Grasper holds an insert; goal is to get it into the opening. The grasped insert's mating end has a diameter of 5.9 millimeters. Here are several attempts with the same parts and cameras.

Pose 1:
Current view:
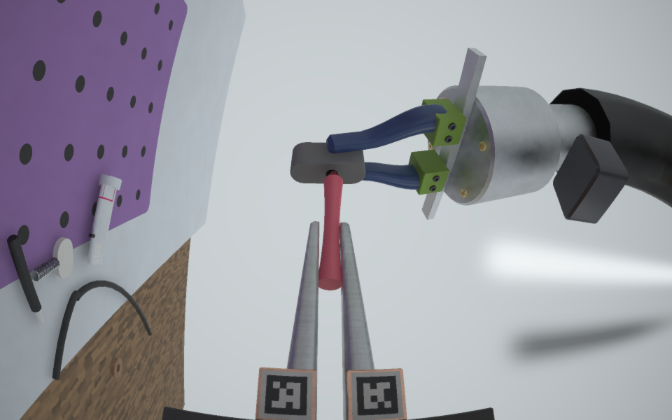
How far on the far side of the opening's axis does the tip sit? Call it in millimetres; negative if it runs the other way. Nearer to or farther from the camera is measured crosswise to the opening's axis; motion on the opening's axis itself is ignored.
-1
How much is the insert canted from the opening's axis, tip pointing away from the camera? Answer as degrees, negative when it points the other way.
0
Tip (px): (333,172)
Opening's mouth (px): (331,174)
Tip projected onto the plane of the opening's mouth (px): (333,172)

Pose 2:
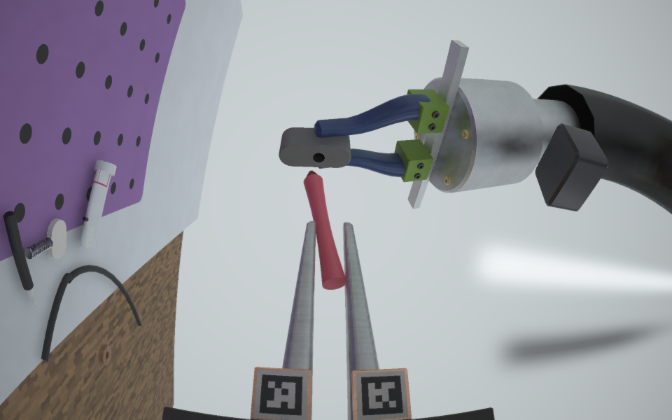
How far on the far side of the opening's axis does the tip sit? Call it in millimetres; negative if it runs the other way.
0
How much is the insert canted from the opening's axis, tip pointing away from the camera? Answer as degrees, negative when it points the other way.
0
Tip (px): (311,172)
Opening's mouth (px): (318,157)
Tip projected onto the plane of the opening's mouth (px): (312,157)
